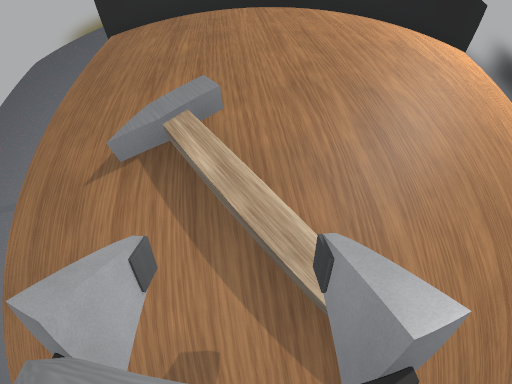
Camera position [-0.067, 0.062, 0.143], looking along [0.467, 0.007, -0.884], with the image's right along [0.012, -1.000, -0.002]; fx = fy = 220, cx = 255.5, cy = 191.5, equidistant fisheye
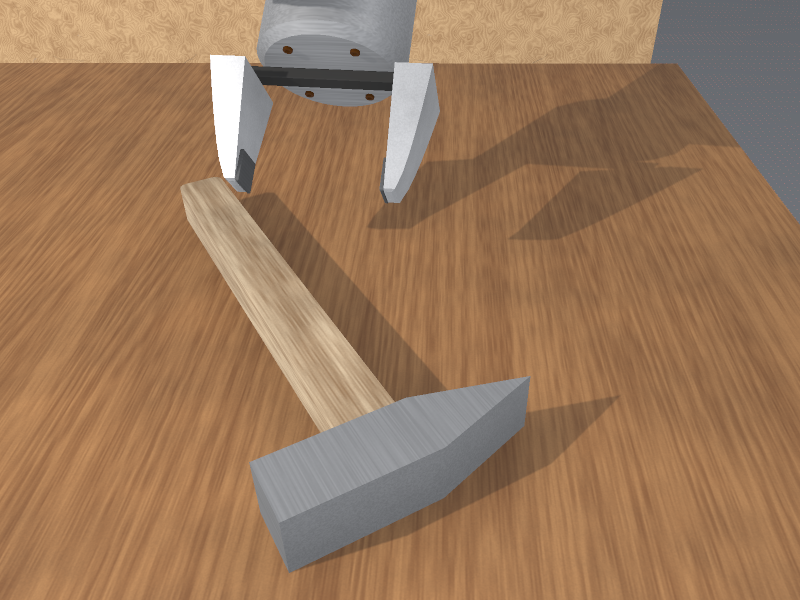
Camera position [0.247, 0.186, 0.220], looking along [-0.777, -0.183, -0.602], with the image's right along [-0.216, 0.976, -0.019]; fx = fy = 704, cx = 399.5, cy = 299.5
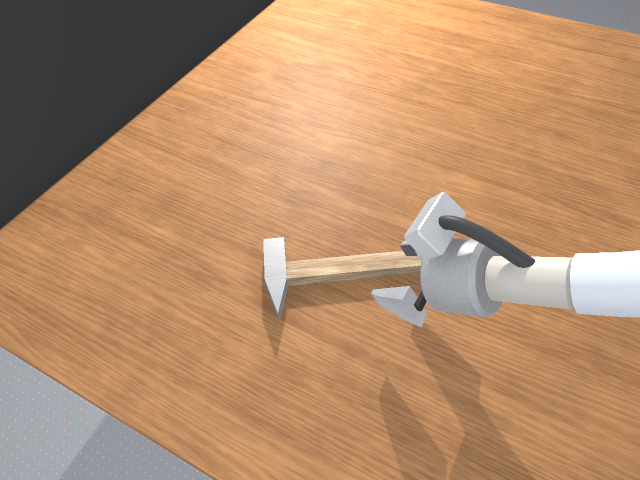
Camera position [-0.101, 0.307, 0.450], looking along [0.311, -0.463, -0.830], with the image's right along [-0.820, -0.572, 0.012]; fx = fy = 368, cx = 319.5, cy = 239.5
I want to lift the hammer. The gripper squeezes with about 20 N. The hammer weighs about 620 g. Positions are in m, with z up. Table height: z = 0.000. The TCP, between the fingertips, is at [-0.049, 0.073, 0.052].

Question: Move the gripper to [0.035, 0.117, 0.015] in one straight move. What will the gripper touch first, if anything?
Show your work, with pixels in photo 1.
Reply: Path of the gripper's tip: [231, 254] to [186, 151]
Height above the table: 0.052 m to 0.015 m
After 0.067 m, a finger hits the hammer at [253, 184].
Answer: The hammer

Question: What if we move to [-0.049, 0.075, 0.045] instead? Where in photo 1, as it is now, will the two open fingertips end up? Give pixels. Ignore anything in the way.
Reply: [154, 255] and [304, 254]

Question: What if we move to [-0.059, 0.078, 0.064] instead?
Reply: [127, 269] and [311, 271]

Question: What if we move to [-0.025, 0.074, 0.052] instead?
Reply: [158, 204] and [307, 200]

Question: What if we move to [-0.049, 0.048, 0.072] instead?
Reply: [191, 244] and [387, 234]

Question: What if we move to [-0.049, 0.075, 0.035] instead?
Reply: [163, 258] and [301, 258]

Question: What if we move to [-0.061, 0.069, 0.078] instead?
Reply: [124, 271] and [347, 270]

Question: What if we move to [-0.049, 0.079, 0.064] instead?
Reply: [129, 244] and [306, 244]

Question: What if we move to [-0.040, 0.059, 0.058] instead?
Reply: [179, 231] and [346, 225]
